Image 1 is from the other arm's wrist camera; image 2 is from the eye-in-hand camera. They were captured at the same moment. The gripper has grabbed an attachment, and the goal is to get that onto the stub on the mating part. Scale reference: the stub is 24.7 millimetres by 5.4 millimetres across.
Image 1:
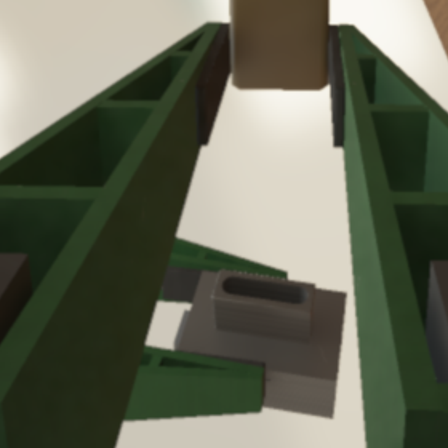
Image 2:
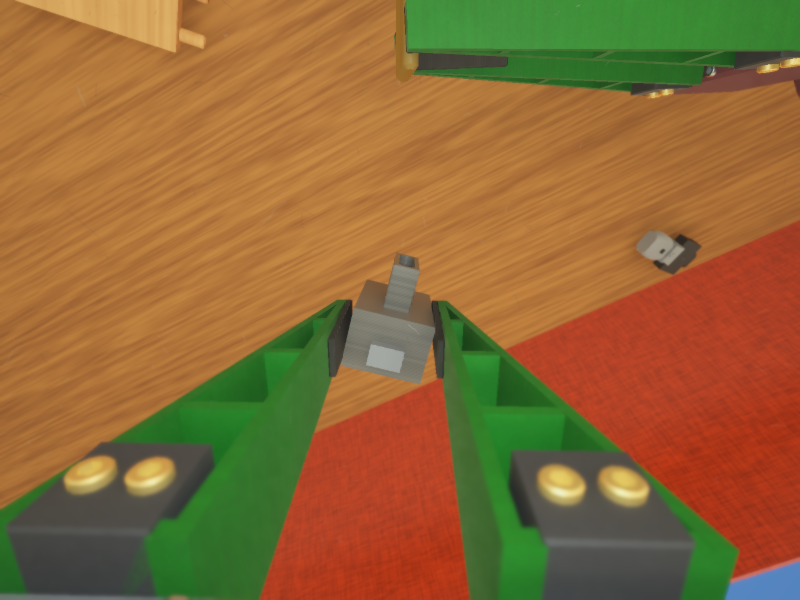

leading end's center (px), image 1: [264, 290]
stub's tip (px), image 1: [279, 88]
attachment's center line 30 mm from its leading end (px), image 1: [265, 347]
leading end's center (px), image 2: [407, 260]
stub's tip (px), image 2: [406, 76]
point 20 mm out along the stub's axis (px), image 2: [406, 137]
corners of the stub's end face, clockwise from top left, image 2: [406, 69], [414, 69], [406, 81], [399, 81]
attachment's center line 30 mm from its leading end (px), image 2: [388, 332]
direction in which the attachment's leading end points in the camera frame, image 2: [0.24, -0.94, -0.25]
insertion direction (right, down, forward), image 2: [0.00, -0.95, -0.30]
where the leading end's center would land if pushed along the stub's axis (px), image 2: [408, 73]
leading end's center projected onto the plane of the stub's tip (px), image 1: [261, 88]

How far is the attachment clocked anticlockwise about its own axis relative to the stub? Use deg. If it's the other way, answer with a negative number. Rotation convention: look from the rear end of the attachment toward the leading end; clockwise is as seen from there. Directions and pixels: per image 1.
8

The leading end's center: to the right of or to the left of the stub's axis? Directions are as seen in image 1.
left

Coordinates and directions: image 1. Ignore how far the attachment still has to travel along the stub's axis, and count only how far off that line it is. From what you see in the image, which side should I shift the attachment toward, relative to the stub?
The right

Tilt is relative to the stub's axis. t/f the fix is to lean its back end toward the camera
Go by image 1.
true

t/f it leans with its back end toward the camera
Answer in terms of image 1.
false

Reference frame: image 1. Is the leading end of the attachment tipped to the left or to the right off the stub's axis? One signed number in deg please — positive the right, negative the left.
0

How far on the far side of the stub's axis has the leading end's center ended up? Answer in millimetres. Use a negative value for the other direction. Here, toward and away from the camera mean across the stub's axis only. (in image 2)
-4.5

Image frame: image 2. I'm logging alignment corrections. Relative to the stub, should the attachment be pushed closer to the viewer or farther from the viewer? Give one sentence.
It should be pushed farther from the viewer.
